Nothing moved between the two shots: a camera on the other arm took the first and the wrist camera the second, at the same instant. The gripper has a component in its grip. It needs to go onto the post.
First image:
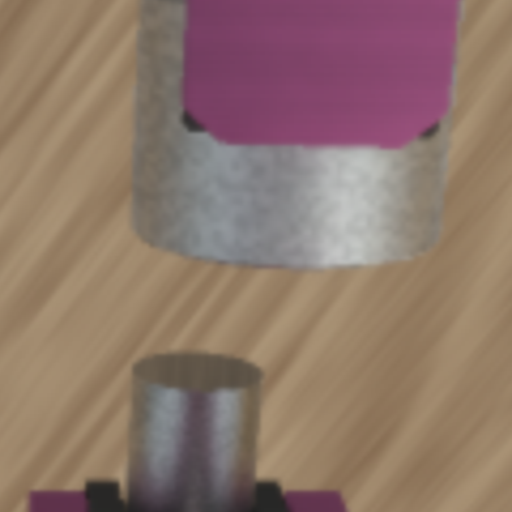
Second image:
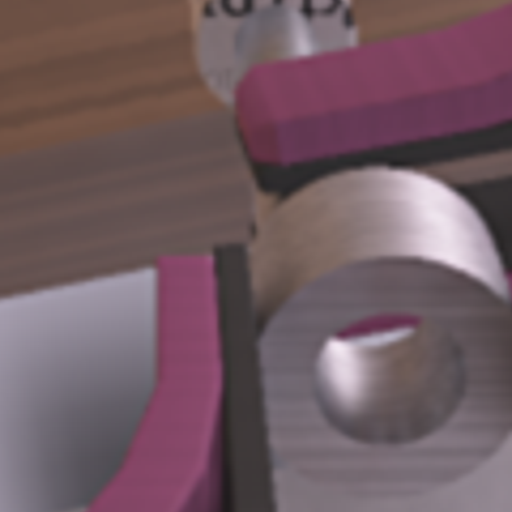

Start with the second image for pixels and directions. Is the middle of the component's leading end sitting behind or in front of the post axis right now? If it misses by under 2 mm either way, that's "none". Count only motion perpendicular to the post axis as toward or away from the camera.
in front
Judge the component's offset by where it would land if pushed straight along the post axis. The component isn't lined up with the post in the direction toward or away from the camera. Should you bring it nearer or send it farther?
Farther
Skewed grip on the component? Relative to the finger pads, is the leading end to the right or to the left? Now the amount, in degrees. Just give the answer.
0.0 degrees
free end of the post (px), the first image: (197, 371)
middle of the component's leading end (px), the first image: (283, 232)
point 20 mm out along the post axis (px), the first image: (219, 41)
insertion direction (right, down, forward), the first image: [-0.01, 0.92, 0.40]
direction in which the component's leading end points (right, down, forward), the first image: [0.00, 0.92, 0.40]
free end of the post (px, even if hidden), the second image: (318, 282)
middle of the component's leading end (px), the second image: (368, 284)
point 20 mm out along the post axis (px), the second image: (342, 413)
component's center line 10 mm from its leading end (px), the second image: (384, 352)
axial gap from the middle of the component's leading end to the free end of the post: 9.6 mm
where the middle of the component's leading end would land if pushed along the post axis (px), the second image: (355, 227)
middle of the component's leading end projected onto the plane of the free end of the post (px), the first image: (270, 388)
